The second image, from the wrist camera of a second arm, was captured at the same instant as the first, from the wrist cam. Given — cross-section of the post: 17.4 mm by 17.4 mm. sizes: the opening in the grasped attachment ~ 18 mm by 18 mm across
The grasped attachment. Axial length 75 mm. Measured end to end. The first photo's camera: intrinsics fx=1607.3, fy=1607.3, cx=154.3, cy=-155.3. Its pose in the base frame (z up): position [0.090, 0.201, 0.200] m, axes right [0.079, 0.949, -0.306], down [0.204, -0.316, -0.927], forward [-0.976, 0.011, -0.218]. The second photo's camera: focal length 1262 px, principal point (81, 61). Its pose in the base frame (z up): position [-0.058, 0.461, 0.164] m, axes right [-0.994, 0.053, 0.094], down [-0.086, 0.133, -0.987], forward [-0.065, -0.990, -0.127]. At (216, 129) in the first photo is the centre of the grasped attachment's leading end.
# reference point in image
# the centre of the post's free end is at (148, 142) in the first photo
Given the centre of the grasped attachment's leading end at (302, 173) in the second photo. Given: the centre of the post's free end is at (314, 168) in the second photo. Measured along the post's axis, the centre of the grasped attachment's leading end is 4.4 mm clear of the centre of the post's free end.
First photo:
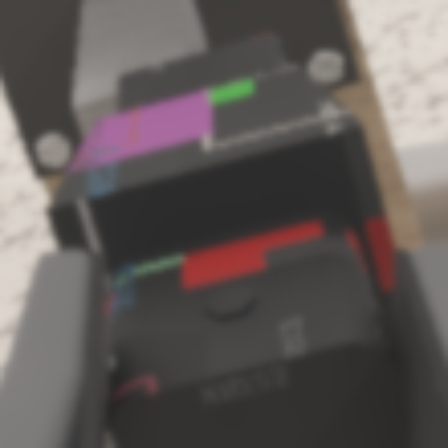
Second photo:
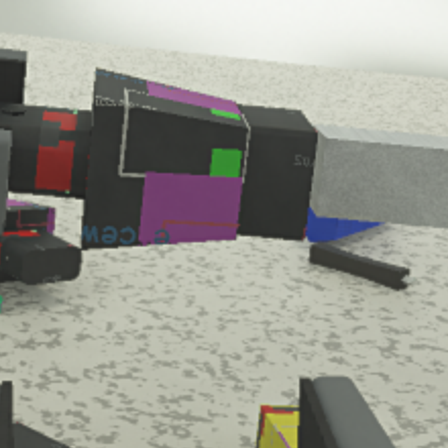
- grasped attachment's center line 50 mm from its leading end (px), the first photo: (241, 306)
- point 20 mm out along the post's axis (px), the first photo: (149, 202)
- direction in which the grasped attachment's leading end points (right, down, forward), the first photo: [-0.02, -0.22, 0.97]
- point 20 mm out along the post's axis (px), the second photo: (225, 160)
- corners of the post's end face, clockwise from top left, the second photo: (312, 123), (326, 137), (316, 216), (304, 197)
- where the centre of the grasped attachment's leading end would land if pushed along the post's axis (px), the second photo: (323, 175)
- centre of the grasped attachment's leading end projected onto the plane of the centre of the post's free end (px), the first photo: (215, 116)

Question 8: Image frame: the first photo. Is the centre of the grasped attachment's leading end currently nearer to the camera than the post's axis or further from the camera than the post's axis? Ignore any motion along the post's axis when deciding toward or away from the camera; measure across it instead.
nearer

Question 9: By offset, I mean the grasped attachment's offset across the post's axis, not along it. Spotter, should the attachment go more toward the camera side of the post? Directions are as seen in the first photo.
No

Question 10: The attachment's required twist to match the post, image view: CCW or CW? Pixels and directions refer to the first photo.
CCW

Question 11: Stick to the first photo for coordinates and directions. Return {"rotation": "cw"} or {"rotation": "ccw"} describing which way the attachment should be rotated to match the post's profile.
{"rotation": "ccw"}

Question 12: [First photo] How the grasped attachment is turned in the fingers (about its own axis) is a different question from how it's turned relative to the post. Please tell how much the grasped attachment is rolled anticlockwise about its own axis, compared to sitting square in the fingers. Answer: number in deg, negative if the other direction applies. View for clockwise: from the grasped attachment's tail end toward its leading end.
15

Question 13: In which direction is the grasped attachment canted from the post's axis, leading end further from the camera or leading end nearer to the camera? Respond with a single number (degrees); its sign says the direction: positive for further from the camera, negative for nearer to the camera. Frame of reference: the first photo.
0

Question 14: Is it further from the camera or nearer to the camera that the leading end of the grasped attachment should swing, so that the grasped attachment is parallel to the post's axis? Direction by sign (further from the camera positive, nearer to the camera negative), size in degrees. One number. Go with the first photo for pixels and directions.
0

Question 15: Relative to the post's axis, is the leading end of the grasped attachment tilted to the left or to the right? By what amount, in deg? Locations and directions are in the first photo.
0°

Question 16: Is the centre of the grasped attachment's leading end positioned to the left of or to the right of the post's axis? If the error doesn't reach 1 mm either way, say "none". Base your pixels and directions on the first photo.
right

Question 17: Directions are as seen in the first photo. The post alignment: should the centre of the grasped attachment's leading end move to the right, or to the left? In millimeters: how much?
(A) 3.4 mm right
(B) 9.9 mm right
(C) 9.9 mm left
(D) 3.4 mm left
C
